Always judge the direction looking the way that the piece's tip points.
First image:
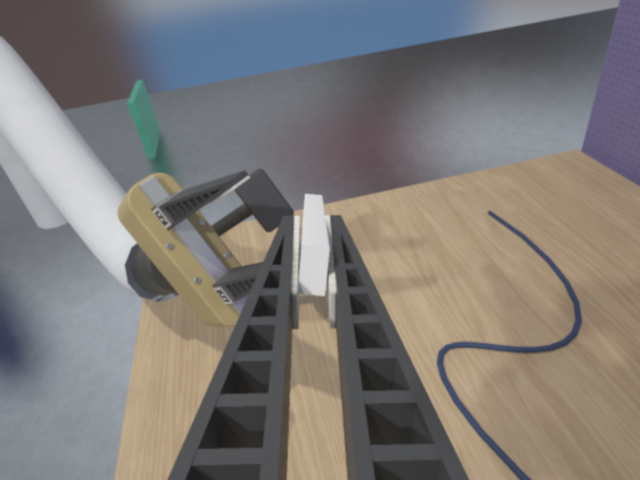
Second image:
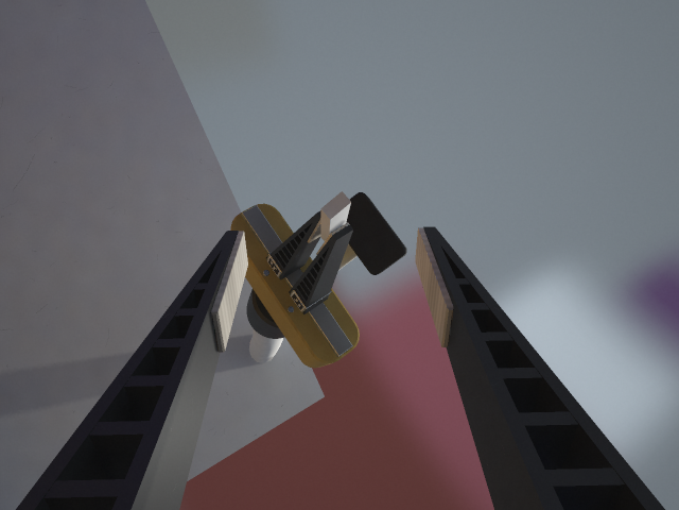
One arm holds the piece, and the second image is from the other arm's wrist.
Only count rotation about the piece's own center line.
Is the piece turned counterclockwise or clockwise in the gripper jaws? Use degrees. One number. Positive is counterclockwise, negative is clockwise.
-6
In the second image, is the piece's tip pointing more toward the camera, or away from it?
toward
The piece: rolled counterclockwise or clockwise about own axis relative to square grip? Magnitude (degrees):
6° clockwise
